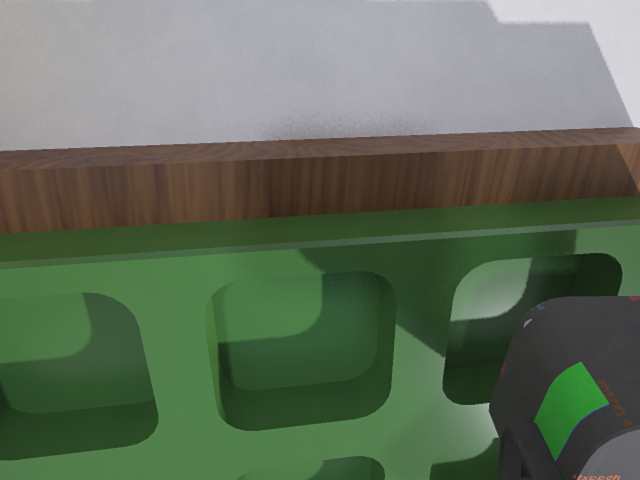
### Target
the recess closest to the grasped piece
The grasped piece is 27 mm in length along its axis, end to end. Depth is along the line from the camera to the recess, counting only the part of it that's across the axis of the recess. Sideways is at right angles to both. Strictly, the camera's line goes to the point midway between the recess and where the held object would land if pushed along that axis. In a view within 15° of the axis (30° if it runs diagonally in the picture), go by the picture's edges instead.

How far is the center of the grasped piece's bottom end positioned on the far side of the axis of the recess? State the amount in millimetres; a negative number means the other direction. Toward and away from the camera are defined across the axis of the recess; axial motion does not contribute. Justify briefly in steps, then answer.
Leading end at (594, 366), recess at (529, 334)
Gap along the axis ≈ 15.0 mm
Pushed straight in, it lands at (550, 326)
Its miss has a component of 7.5 px further from the camera
Scale that way ≈ 2.96 px/mm
Offset = 7.5 / 2.96 = 2.5 mm
Answer: 2.5
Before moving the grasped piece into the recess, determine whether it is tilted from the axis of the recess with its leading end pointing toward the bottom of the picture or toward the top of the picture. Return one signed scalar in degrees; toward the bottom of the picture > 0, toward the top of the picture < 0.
-12
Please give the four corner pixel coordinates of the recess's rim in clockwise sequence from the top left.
(458, 263), (631, 249), (587, 391), (438, 409)
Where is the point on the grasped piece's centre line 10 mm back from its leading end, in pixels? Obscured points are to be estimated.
(622, 407)
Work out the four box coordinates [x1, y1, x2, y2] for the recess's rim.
[438, 249, 631, 409]
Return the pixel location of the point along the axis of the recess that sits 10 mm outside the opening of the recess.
(555, 360)
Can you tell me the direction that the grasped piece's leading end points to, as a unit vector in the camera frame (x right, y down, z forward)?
[-0.01, -0.54, 0.84]
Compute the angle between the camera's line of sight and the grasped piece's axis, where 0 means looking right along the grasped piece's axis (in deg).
57°
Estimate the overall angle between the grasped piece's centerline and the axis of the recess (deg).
12°
